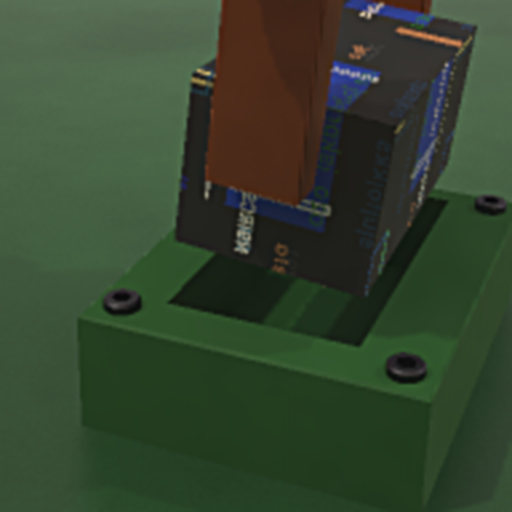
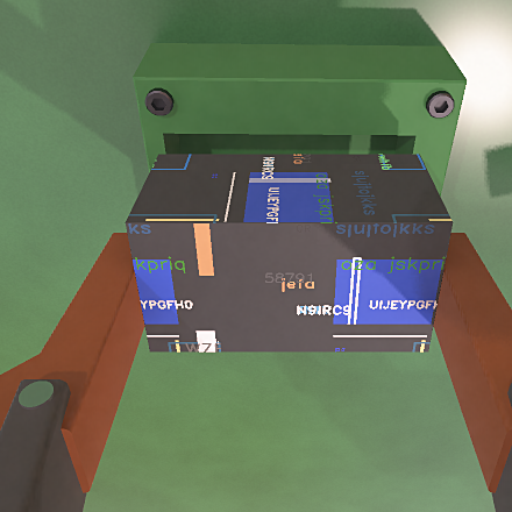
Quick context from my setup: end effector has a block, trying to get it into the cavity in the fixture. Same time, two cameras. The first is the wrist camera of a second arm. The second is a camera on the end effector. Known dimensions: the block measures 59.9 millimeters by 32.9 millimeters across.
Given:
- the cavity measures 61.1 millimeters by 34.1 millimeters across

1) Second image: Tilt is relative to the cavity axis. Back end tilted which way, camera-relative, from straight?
Toward the camera.
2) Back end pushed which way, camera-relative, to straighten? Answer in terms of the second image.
Away from the camera.
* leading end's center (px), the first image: [324, 199]
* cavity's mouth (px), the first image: [321, 246]
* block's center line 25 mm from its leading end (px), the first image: [345, 71]
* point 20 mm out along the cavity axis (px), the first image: [326, 147]
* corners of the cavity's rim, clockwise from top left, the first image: [292, 172], [449, 200], [360, 347], [166, 303]
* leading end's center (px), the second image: [289, 214]
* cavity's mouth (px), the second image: [288, 192]
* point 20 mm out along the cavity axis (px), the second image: [289, 242]
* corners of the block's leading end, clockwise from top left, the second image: [158, 153], [419, 153], [403, 268], [174, 268]
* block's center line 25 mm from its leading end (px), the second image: [289, 278]
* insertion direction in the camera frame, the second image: [-0.01, -0.61, 0.79]
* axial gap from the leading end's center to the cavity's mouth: 9.8 mm
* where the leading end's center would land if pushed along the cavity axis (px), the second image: [288, 191]
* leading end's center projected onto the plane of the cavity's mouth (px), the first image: [322, 246]
